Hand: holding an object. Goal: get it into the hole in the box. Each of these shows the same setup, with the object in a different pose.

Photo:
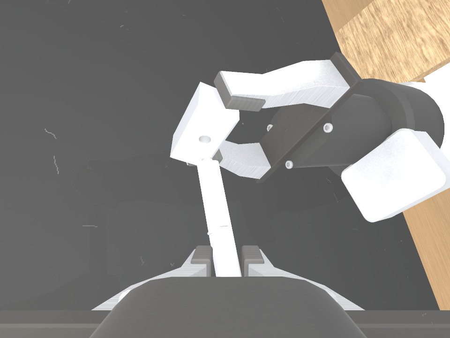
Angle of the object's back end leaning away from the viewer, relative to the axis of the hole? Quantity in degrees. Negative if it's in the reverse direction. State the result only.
14.6

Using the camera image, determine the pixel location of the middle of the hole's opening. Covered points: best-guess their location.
(204, 139)

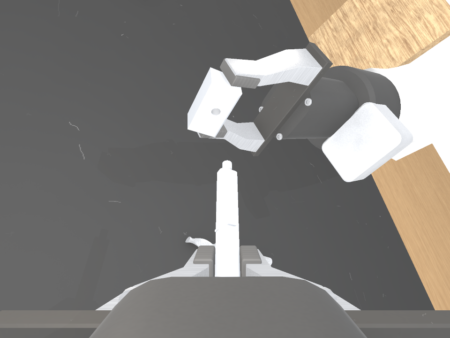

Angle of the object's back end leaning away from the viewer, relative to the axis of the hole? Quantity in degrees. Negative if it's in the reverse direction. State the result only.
1.4

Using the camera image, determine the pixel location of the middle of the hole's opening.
(215, 112)

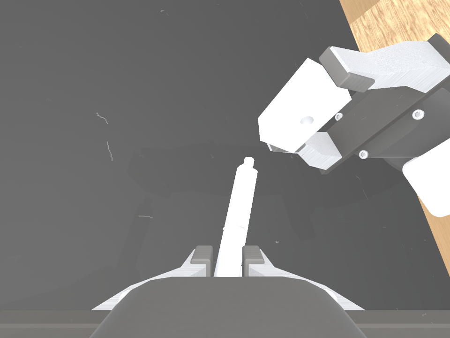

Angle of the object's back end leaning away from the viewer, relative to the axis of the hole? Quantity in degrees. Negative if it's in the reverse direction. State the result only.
2.8

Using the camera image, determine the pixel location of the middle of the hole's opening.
(307, 121)

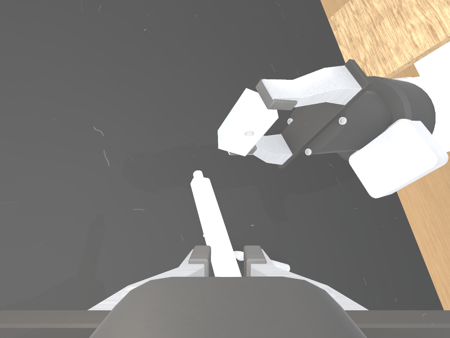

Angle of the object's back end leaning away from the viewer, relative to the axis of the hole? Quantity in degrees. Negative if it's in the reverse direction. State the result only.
-8.6

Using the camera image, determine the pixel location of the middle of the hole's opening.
(249, 134)

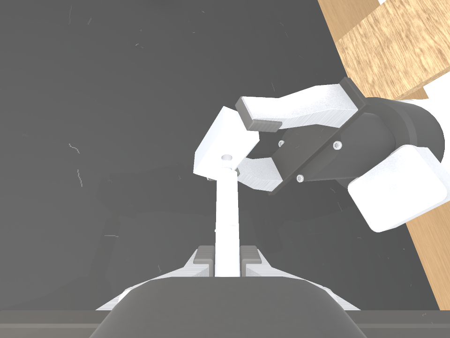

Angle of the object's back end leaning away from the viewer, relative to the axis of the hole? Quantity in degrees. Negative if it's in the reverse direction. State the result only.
1.3

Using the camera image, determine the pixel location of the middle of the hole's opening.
(226, 158)
